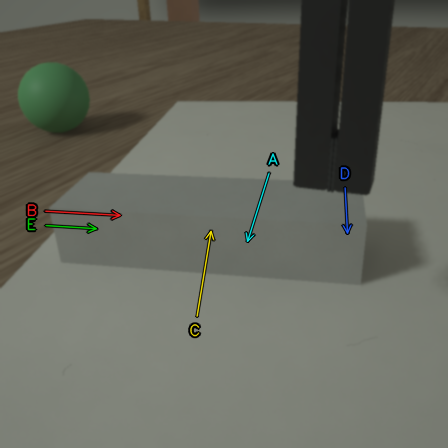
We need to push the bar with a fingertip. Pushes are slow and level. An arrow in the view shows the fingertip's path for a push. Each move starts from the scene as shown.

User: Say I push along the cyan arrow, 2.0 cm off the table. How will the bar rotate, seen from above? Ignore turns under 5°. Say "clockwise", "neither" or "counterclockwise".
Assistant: clockwise

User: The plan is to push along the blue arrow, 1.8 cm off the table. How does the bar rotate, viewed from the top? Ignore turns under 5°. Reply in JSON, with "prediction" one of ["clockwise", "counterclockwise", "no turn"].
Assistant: {"prediction": "clockwise"}
